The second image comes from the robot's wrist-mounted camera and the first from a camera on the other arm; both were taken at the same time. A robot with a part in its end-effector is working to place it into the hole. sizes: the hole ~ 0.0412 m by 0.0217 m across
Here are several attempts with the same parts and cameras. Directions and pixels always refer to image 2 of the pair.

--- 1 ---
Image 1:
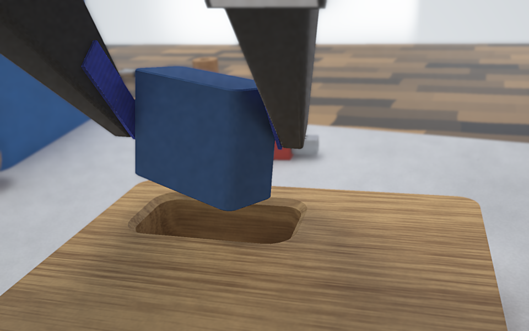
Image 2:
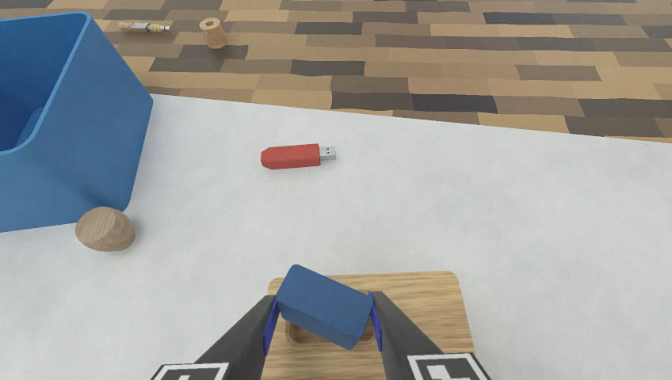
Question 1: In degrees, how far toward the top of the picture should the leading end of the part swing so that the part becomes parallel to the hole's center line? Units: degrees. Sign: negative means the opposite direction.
6.4
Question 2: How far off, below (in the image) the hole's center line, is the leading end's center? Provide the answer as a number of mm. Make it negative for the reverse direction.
0.5
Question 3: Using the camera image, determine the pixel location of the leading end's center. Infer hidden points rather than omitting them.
[322, 316]

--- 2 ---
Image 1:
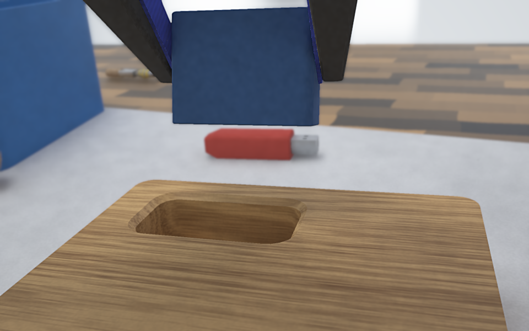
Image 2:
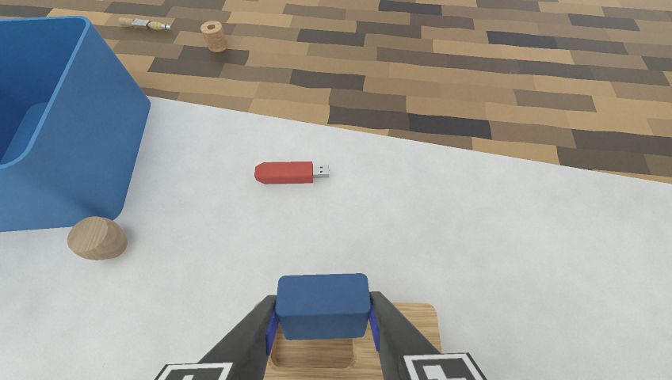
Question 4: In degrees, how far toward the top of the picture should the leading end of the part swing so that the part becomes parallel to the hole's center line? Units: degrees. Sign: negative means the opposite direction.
15.9
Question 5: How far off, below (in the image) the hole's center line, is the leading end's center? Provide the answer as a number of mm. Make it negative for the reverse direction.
-9.2
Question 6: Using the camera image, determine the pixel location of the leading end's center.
[324, 319]

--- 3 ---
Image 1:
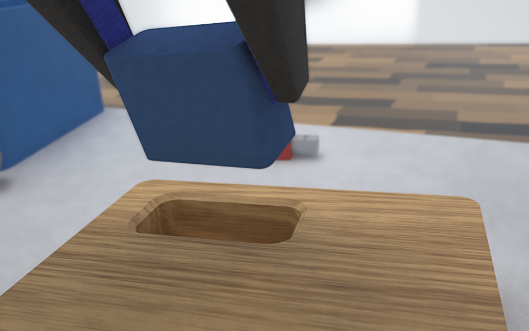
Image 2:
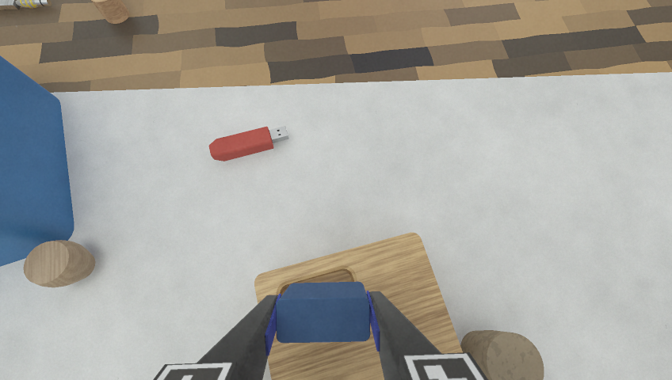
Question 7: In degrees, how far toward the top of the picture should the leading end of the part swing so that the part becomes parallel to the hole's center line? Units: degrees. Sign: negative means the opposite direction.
-14.4
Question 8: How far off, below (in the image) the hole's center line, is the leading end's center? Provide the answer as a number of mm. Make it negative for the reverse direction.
1.3
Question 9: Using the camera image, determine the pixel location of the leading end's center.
[326, 299]

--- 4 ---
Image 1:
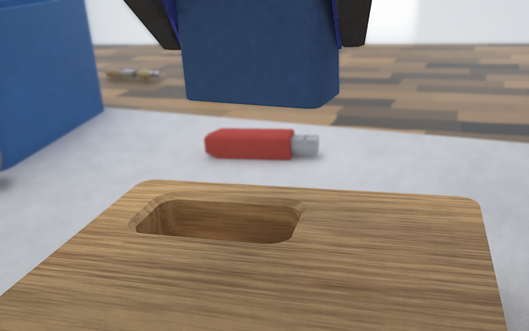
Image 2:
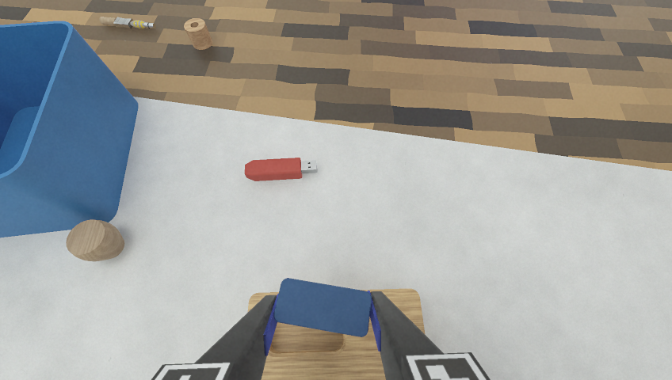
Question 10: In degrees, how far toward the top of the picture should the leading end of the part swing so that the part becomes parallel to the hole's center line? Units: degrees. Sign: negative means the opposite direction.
-0.1
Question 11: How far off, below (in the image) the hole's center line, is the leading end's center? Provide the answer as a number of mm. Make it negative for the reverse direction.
-8.0
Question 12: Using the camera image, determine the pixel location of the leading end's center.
[325, 310]

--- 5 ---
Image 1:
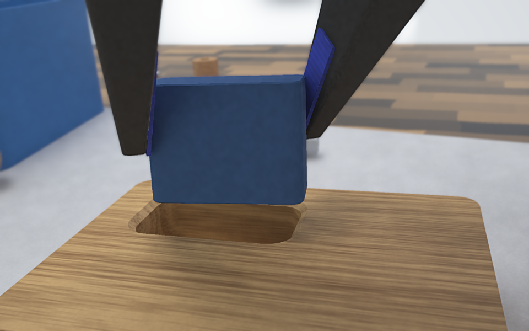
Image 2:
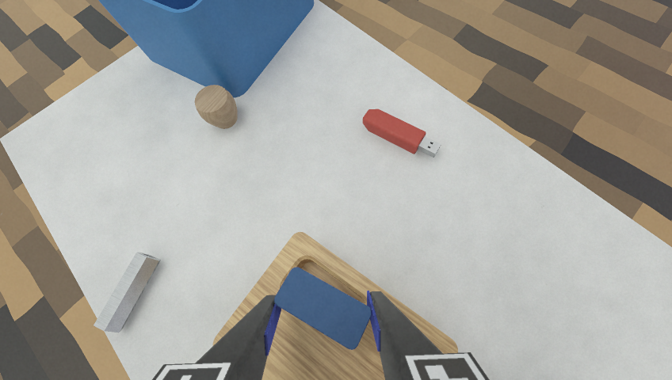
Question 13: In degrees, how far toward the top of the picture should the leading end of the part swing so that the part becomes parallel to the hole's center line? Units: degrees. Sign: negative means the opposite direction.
5.3
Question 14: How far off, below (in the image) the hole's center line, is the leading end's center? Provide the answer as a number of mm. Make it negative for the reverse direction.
6.6
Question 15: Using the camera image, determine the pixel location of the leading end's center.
[326, 311]
